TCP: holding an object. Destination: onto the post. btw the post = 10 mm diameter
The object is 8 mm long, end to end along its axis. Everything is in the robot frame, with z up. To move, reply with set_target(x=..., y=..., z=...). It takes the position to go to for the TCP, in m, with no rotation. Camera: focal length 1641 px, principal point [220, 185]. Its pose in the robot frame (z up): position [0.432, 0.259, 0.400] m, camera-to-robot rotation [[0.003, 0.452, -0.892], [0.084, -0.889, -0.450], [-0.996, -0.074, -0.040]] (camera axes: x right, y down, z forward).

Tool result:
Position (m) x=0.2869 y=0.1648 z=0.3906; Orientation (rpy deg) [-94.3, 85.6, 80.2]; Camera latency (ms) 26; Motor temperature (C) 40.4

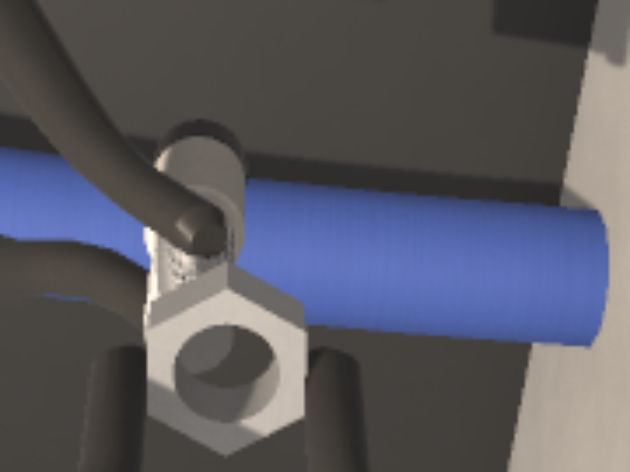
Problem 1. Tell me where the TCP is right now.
x=0.2869 y=0.1648 z=0.3906
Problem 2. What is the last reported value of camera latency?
26 ms
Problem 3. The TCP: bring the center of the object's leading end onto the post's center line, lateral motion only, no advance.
set_target(x=0.2869, y=0.1642, z=0.3948)
